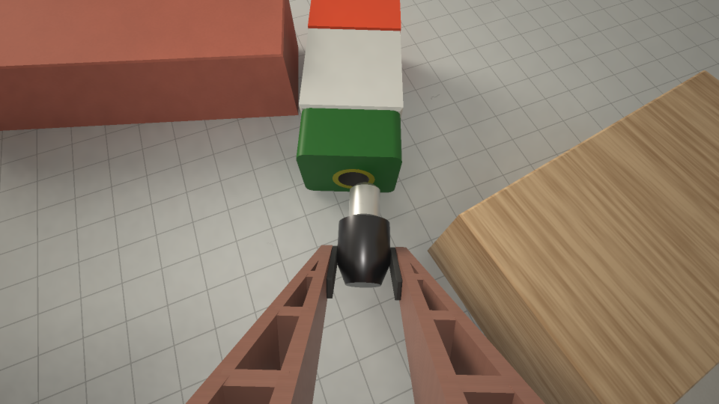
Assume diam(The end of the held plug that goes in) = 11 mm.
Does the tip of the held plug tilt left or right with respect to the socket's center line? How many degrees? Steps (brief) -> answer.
Tip at (364, 187)
30 mm back along its center line: (363, 270)
If it were straight, that would be at (363, 270)
The difference has a component of 0.0 px right
At about 3.1 px/mm, that's 0.0 / 3.1 = 0.0 mm
Its rear end leans asin(0.0 / 30) = 0° that way
Answer: 0°
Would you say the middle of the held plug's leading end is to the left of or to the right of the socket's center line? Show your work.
Tip at (364, 187), socket at (353, 179)
Gap along the axis ≈ 3.8 mm
Pushed straight in, it lands at (365, 177)
Its miss has a component of 11.5 px right
Scale that way ≈ 2.72 px/mm
Offset = 11.5 / 2.72 = 4.2 mm
Answer: Right
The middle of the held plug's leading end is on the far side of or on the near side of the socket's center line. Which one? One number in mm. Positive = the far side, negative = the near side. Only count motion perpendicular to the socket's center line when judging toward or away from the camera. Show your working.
Tip at (364, 187), socket at (353, 179)
Gap along the axis ≈ 3.8 mm
Pushed straight in, it lands at (365, 177)
Its miss has a component of 2.1 px to the near side
Scale that way ≈ 1.26 px/mm
Offset = 2.1 / 1.26 = 1.7 mm
Answer: -1.7
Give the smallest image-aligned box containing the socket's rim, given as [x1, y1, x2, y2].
[338, 172, 369, 186]
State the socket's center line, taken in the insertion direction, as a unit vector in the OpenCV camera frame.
[0.02, -0.92, 0.39]
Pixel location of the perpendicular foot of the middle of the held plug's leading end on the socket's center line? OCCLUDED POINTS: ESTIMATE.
(353, 188)
